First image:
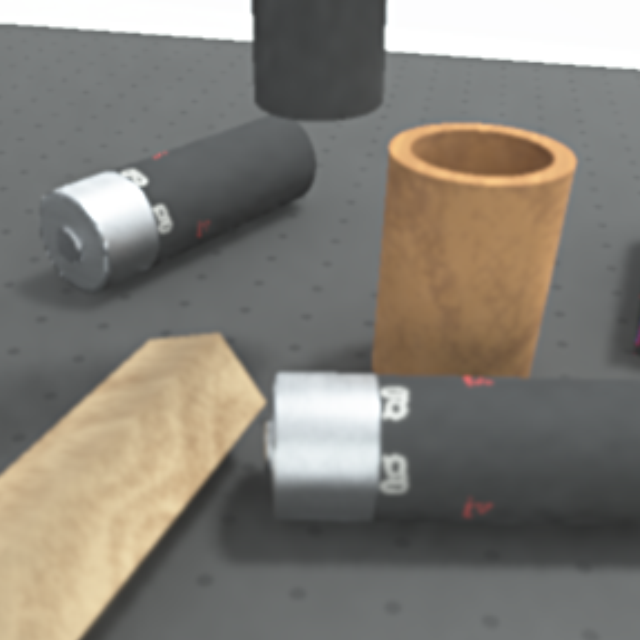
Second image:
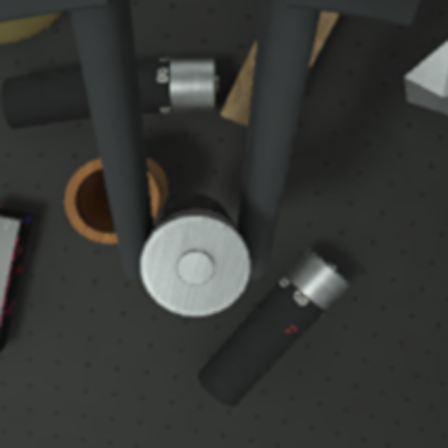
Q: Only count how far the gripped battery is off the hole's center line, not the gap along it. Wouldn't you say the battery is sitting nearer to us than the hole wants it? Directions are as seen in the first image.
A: No
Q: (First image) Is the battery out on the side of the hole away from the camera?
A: Yes
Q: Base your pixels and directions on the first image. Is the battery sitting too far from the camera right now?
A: Yes
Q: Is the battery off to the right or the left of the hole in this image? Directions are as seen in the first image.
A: The left
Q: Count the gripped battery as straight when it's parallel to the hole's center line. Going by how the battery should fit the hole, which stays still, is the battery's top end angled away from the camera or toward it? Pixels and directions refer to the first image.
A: The top end is angled 2 degrees toward the camera.
